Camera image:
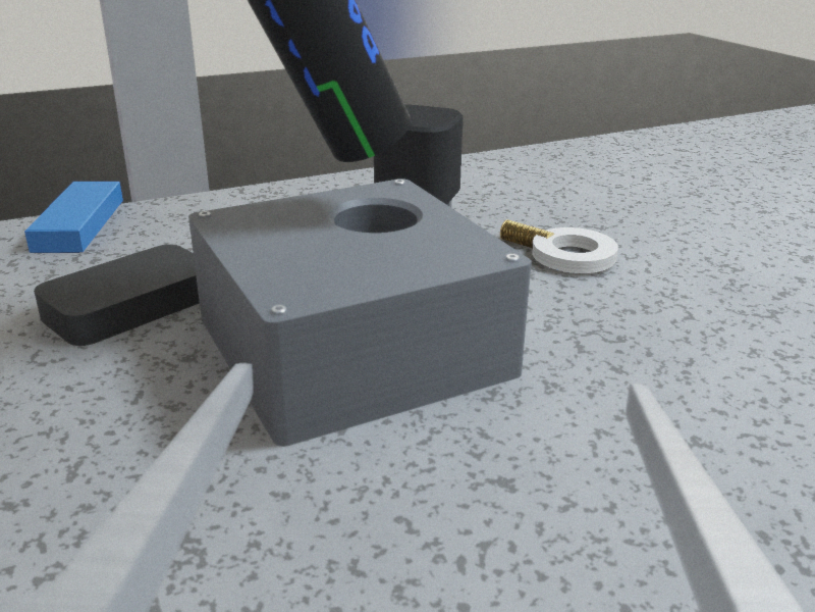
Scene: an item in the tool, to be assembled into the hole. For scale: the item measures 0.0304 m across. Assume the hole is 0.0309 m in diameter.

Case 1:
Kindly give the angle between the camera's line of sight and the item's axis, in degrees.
64
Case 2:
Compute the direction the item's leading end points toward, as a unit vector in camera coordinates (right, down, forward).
[0.39, 0.69, 0.60]
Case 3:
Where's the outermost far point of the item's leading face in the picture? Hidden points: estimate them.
(367, 116)
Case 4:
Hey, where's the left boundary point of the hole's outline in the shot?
(333, 214)
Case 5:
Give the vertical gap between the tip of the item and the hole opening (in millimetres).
29.1
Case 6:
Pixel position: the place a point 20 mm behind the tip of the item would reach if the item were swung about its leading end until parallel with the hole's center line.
(370, 77)
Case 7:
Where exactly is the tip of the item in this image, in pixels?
(371, 135)
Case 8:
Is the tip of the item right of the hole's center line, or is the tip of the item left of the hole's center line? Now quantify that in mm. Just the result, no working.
1.3 mm left
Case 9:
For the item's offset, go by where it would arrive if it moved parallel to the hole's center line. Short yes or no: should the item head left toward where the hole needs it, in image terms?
No
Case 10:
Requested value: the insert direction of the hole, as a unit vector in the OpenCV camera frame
[-0.01, 0.88, 0.47]
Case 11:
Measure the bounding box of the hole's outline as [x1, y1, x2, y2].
[333, 199, 417, 230]
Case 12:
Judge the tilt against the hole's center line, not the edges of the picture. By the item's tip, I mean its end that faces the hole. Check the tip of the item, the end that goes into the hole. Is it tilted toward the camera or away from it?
Away from it
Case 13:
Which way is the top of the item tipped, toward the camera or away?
toward
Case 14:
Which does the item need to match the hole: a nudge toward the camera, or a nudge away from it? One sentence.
It needs a nudge toward the camera.
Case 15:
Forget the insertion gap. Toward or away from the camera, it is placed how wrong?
Too far away from the camera
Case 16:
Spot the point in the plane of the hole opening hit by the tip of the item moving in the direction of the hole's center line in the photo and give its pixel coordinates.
(372, 212)
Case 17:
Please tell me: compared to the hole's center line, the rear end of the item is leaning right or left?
left
